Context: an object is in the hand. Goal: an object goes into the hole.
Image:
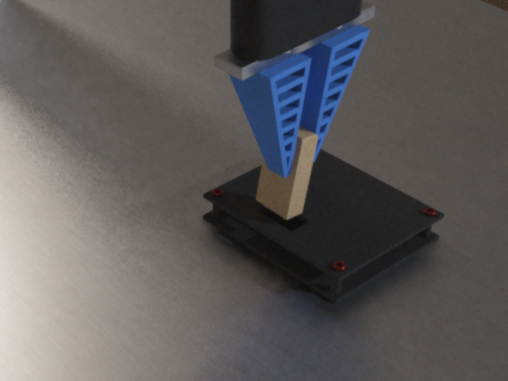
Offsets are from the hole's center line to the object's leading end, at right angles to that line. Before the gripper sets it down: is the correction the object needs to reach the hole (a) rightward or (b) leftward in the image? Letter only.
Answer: a

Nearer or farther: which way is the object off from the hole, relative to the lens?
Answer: Farther

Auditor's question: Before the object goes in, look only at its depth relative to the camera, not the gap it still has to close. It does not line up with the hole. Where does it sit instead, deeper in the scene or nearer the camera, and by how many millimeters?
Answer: Deeper in the scene, 2.4 mm

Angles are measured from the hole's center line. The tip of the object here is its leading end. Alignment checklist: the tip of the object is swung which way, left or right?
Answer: left

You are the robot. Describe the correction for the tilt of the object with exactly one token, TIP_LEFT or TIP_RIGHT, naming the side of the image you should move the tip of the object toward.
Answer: TIP_RIGHT

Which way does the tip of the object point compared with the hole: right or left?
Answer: Left
